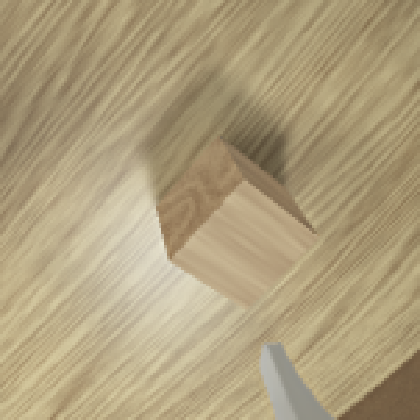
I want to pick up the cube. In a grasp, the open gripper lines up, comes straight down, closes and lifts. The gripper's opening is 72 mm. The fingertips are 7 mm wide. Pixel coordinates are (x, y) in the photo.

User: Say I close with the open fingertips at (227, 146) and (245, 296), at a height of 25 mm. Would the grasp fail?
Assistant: No.
